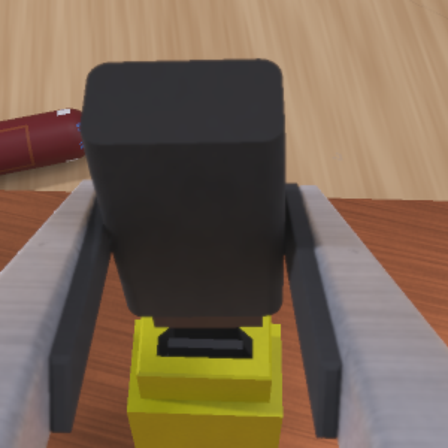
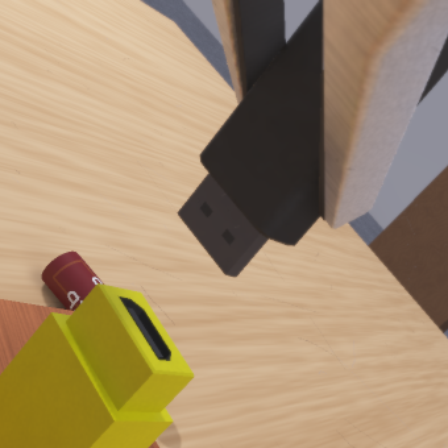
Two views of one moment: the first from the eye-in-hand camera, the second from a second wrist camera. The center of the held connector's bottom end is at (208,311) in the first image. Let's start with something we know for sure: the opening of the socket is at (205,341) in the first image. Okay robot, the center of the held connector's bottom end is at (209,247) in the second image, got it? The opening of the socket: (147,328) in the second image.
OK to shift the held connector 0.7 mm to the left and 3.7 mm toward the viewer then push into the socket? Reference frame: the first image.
Not yet. That move goes the wrong way. Swing the held connector's back end 2° to the right, pivoting on its lower end. Move the held connector 0.7 mm to the left and 3.7 mm away from the viewer. Then guide it straight in.
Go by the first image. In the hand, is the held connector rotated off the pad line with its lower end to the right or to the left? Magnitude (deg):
4° right
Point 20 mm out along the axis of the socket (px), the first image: (202,282)
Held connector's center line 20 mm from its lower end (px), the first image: (199,237)
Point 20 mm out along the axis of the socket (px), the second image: (223,244)
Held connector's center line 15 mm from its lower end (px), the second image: (270,172)
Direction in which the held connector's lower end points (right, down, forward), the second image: [-0.65, 0.67, 0.35]
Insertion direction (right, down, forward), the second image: [-0.68, 0.64, 0.36]
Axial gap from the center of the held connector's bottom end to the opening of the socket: 19.3 mm
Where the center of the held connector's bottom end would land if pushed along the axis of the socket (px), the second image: (135,330)
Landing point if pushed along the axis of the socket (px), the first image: (210,366)
